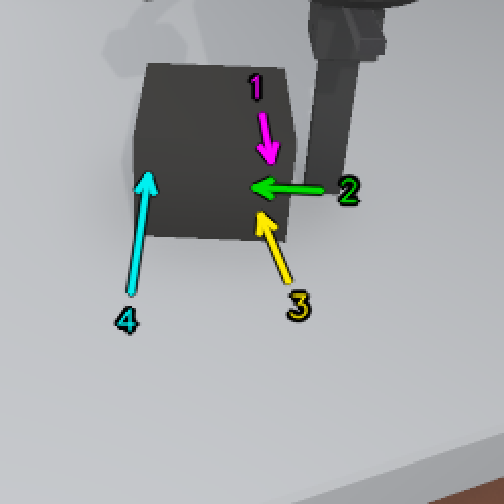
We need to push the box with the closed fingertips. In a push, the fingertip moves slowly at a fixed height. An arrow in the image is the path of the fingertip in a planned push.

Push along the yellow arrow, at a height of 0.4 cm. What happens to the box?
It slides, and turns counterclockwise by about 5° (seen from above).
